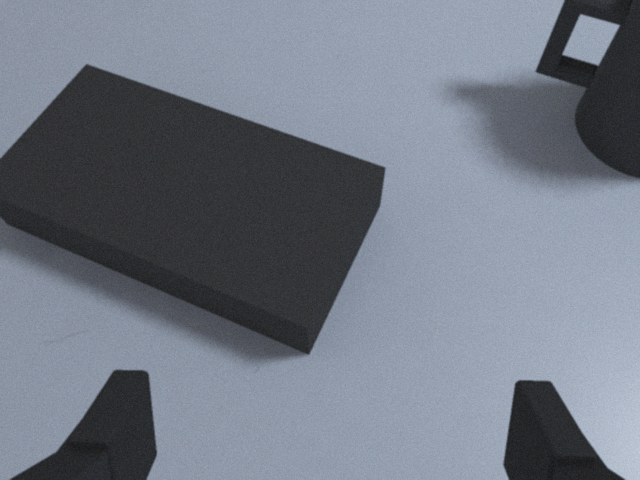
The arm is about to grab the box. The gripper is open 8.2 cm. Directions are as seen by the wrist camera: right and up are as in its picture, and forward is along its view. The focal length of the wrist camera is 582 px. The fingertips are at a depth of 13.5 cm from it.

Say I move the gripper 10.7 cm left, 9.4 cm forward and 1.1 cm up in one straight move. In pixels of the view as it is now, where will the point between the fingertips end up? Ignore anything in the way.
(52, 316)

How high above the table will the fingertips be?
2.8 cm

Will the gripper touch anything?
No.
